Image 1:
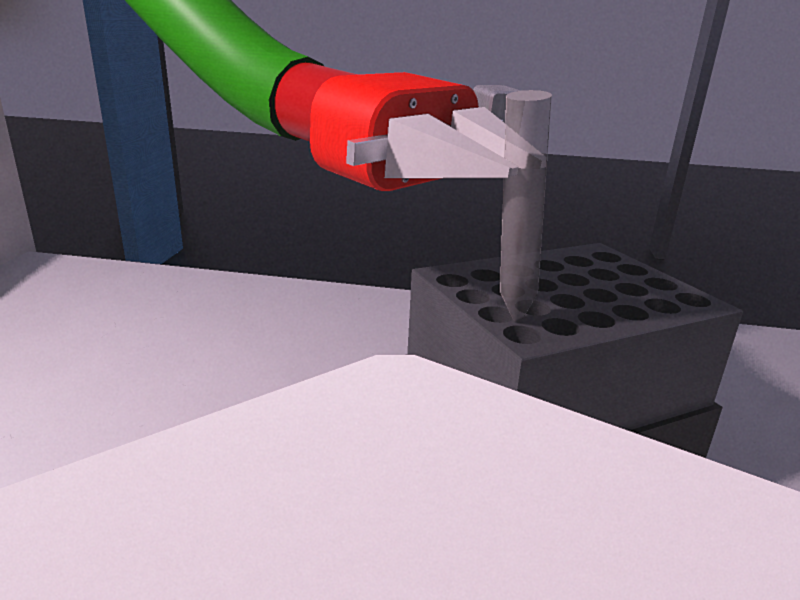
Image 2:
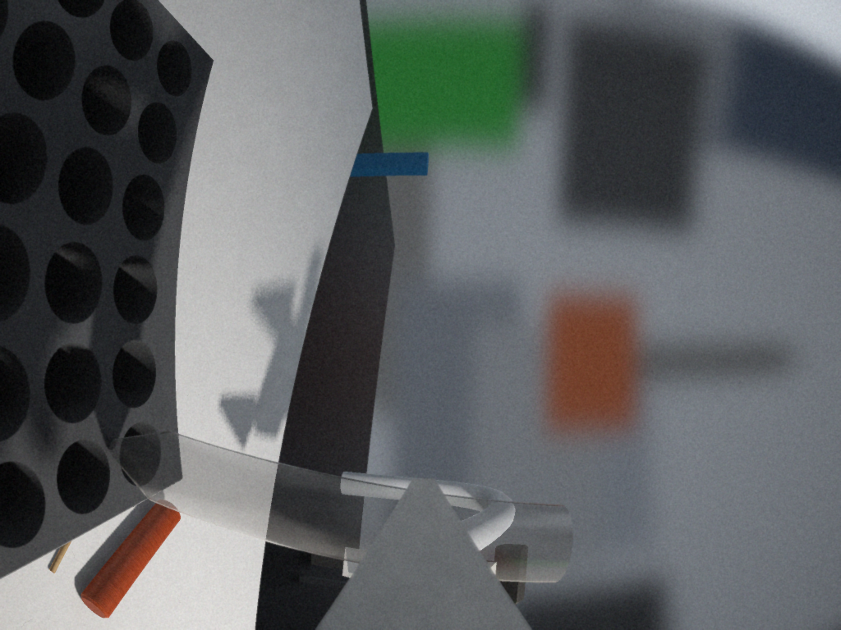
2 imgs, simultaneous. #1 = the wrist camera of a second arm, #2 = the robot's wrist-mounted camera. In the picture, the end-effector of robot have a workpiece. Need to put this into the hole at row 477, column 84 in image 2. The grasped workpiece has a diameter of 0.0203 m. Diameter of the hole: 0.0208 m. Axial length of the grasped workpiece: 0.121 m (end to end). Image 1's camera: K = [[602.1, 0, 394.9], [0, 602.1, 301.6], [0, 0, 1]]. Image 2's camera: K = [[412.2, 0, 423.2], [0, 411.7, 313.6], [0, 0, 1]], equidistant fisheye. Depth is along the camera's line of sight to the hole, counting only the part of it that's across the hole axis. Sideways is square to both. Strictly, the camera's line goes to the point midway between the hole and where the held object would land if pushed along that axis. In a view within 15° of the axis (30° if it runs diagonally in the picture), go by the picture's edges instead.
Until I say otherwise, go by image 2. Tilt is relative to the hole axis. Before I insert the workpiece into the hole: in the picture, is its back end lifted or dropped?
Dropped
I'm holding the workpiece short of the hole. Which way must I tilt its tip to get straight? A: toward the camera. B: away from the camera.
B
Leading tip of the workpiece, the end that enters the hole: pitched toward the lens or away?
Toward the lens
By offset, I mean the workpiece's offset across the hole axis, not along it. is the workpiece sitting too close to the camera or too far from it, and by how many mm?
too far from the camera, 8.2 mm
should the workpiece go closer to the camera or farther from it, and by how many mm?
closer to the camera, 8.2 mm
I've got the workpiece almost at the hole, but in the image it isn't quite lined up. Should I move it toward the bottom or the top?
bottom
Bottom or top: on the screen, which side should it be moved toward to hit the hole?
bottom
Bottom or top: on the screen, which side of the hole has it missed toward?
top
